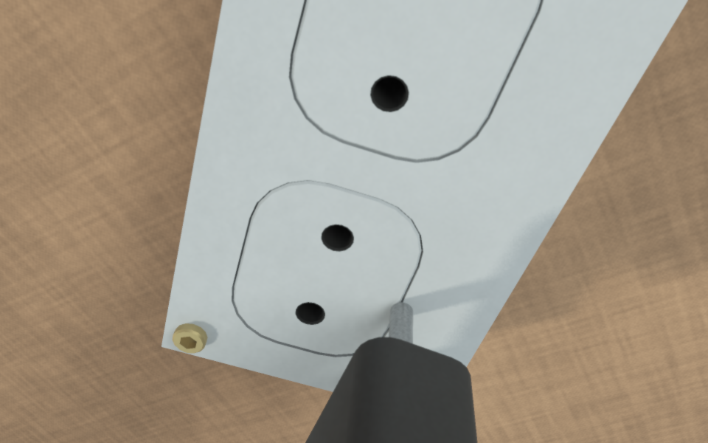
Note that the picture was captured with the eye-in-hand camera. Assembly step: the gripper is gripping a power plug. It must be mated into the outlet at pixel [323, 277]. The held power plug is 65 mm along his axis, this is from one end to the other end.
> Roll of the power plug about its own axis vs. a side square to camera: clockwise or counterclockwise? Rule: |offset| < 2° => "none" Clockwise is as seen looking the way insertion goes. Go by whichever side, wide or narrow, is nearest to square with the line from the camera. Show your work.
Across its leading end, its midline runs from (372, 339) to (392, 346)
Square to the camera, that would run from (372, 341) to (393, 343)
So it's rolled about 20° clockwise
Answer: Clockwise
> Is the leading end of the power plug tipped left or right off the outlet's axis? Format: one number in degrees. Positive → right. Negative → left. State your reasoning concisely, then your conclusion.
Leading end at (382, 342)
20 mm back along its center line: (376, 425)
If it were straight, that would be at (379, 426)
The difference has a component of 2.5 px left
At about 5.86 px/mm, that's 2.5 / 5.86 = 0.4 mm
Its rear end leans asin(0.4 / 20) = 1° that way, so its leading end points right
Answer: 1
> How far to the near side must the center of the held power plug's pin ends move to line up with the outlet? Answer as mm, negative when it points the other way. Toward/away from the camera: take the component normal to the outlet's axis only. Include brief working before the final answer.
Leading end at (382, 342), outlet at (323, 277)
Gap along the axis ≈ 0.2 mm
Pushed straight in, it lands at (382, 341)
Its miss has a component of 57.6 px to the far side
Scale that way ≈ 3.91 px/mm
Offset = 57.6 / 3.91 = 14.7 mm
Answer: 14.7
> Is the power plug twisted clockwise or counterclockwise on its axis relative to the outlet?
Clockwise
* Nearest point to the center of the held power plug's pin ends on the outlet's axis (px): (323, 278)
